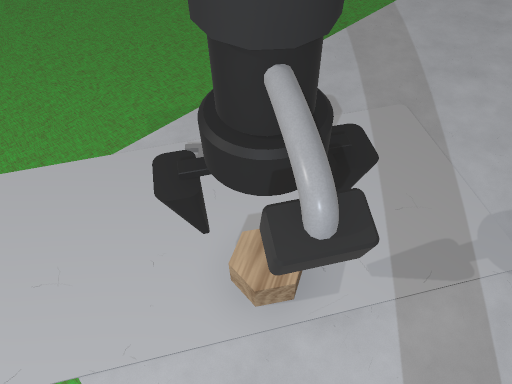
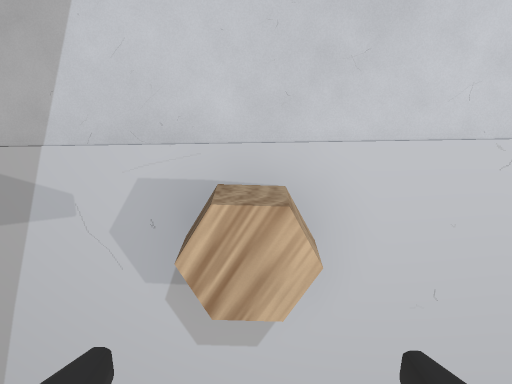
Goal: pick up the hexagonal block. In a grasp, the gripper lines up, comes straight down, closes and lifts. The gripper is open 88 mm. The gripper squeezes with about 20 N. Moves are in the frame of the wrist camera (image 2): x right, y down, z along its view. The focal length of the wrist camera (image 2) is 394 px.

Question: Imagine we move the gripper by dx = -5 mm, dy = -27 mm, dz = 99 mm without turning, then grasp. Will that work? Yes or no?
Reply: Yes

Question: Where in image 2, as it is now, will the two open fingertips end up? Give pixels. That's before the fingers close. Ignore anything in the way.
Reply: (167, 236) and (325, 238)
